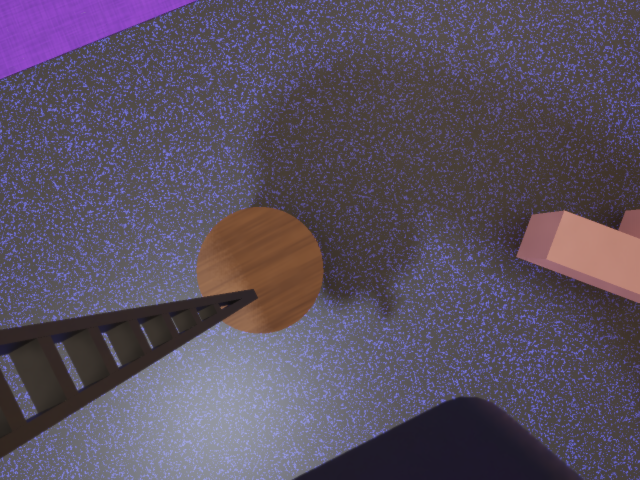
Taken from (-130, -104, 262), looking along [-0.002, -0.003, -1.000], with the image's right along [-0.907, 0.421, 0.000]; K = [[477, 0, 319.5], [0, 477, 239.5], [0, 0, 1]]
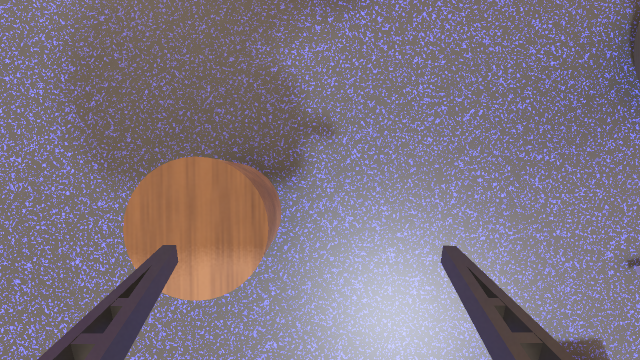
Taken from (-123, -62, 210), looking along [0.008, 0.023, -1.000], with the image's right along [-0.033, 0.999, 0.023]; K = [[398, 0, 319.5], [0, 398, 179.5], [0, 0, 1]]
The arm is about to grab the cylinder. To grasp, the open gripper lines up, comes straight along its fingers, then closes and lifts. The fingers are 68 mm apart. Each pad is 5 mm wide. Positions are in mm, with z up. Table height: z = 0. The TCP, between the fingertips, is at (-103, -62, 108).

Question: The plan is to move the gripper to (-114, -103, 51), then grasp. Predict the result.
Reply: It's held firmly, and lifts cleanly.

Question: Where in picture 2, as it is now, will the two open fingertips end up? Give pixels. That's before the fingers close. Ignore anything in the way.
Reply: (121, 195) and (293, 196)
